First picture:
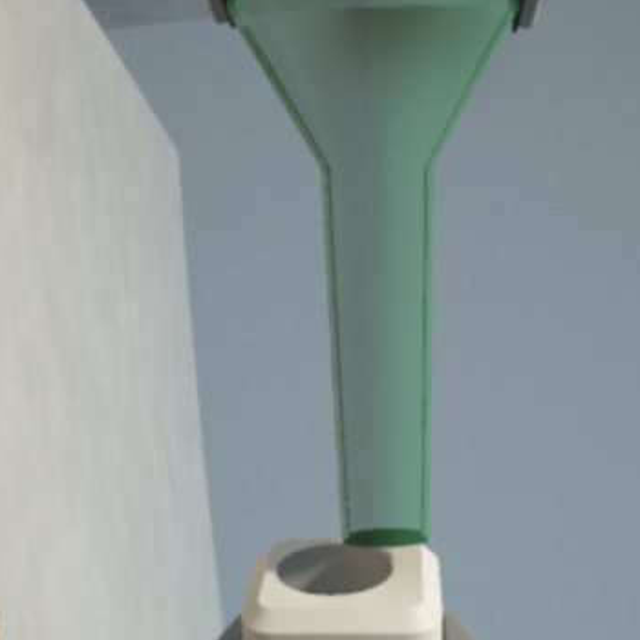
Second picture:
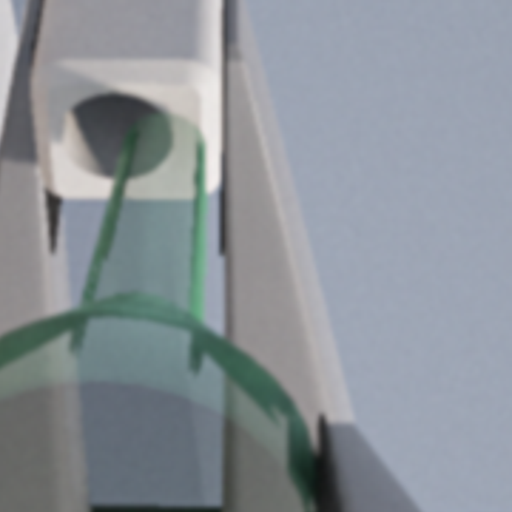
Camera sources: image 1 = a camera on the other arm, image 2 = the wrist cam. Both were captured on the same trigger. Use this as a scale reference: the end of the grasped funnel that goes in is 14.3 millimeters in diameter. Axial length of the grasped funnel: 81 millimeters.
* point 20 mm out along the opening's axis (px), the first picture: (329, 423)
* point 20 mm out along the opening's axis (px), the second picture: (106, 239)
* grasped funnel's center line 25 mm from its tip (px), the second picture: (152, 241)
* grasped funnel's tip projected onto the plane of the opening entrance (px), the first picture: (386, 565)
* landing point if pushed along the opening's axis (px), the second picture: (166, 133)
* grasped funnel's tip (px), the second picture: (165, 151)
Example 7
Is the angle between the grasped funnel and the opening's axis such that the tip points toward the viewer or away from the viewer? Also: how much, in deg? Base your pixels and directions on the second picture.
15° away
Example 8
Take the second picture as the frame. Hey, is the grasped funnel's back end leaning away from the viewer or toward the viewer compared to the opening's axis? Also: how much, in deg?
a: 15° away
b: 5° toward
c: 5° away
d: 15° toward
d
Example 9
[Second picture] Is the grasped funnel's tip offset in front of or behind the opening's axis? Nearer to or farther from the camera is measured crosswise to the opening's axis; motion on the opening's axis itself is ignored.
in front
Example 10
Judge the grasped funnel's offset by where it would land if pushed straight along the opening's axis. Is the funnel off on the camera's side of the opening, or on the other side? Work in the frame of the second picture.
the camera's side
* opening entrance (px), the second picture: (116, 137)
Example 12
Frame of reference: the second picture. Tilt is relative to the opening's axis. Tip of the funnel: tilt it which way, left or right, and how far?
3° to the left
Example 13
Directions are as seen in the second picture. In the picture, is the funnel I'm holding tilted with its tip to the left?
No
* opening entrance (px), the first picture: (334, 568)
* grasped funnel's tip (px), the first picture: (385, 540)
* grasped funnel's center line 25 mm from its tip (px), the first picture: (381, 348)
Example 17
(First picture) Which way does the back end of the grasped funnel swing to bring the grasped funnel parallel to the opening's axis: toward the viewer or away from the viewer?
toward
